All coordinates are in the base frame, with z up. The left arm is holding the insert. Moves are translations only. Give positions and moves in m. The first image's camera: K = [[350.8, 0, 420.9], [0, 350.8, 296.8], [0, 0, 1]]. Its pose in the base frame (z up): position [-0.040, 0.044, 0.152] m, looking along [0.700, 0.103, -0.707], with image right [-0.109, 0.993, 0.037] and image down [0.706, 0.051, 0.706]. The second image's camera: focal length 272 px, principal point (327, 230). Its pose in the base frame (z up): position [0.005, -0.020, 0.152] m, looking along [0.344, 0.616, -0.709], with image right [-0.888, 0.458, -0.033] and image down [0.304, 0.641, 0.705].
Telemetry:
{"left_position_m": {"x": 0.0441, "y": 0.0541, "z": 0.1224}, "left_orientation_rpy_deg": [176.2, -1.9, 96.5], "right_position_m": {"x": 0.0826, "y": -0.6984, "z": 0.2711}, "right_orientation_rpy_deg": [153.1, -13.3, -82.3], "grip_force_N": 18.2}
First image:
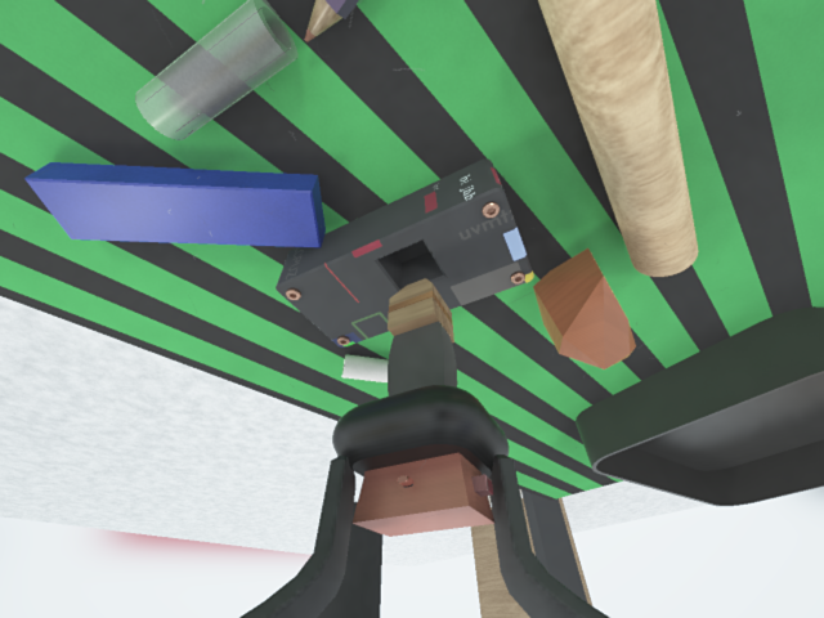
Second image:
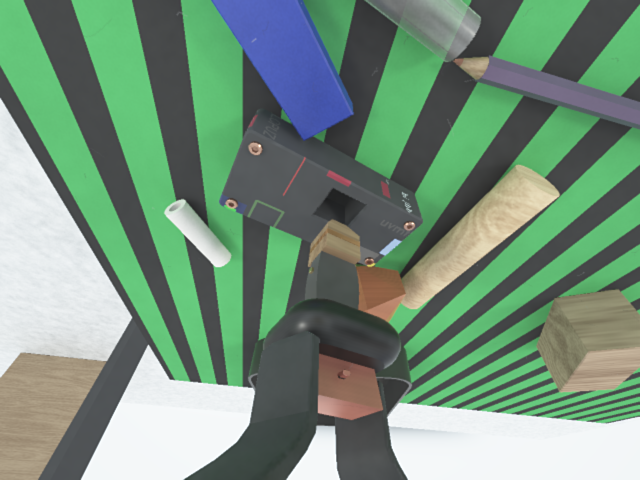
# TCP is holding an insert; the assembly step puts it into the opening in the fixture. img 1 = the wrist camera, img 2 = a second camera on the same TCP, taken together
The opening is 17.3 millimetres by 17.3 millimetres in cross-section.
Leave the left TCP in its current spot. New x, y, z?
{"x": 0.0441, "y": 0.0541, "z": 0.1224}
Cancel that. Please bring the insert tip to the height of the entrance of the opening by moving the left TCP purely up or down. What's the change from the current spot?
{"x": 0.0000, "y": 0.0000, "z": -0.0060}
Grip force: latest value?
18.2 N
